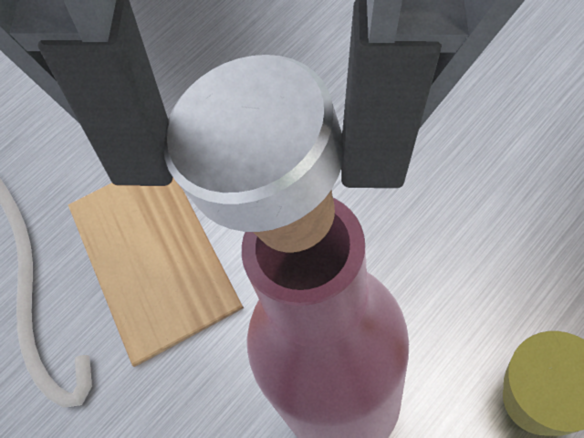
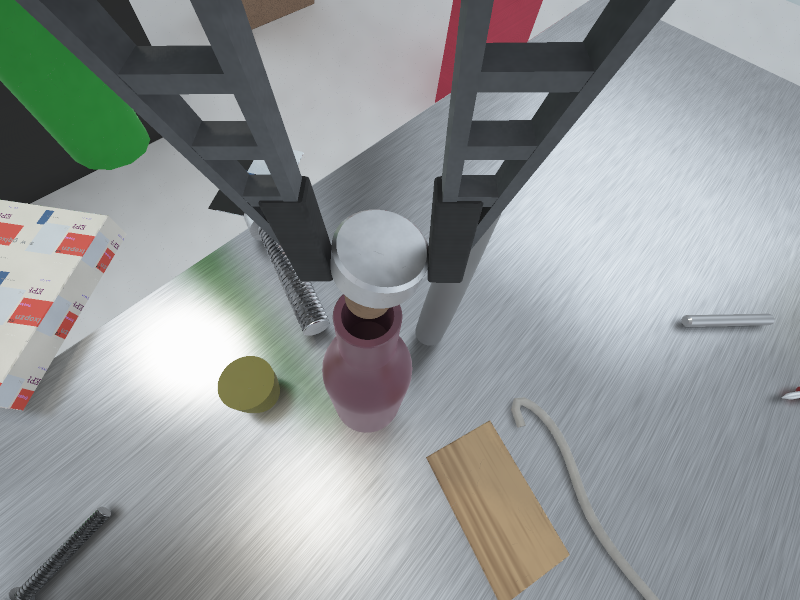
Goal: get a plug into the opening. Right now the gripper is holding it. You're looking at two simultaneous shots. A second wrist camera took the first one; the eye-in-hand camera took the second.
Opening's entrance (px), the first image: (302, 245)
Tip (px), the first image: (294, 214)
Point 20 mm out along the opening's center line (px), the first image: (288, 191)
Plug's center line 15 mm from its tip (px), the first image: (269, 168)
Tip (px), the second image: (367, 297)
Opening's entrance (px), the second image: (367, 314)
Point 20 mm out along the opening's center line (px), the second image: (367, 285)
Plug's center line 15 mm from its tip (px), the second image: (375, 272)
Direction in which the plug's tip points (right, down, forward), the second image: [-0.21, 0.43, 0.88]
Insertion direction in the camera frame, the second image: [-0.08, 0.45, 0.89]
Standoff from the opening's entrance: 12.4 mm
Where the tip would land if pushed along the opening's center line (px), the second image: (367, 314)
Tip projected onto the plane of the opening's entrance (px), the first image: (302, 245)
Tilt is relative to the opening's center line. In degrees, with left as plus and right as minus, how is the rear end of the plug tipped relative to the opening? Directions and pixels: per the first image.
+7°
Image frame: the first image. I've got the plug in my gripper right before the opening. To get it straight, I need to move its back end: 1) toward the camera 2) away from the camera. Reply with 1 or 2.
1
